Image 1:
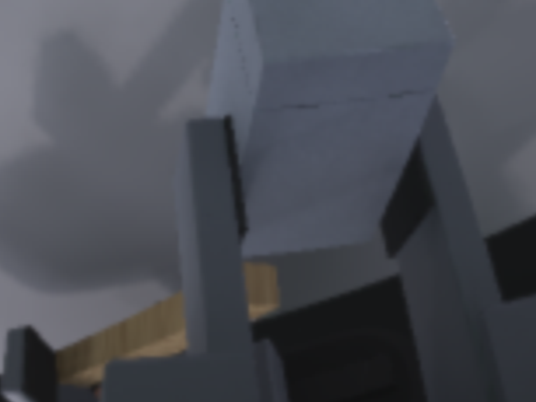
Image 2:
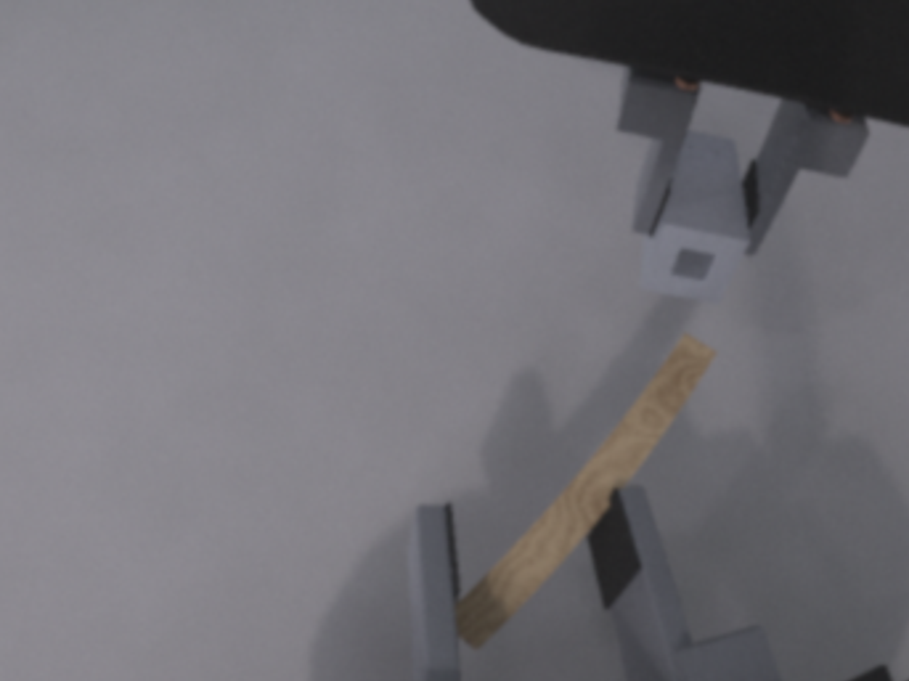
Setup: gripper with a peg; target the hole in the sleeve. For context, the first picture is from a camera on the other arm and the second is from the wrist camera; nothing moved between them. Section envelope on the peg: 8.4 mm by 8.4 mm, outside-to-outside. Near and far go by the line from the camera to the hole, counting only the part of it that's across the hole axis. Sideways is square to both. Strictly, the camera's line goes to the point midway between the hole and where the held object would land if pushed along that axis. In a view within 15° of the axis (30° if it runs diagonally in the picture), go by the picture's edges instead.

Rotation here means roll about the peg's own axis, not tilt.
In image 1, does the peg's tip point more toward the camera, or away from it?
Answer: Toward
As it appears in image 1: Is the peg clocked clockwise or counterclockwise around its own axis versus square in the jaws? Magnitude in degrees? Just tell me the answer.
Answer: Clockwise, 10°
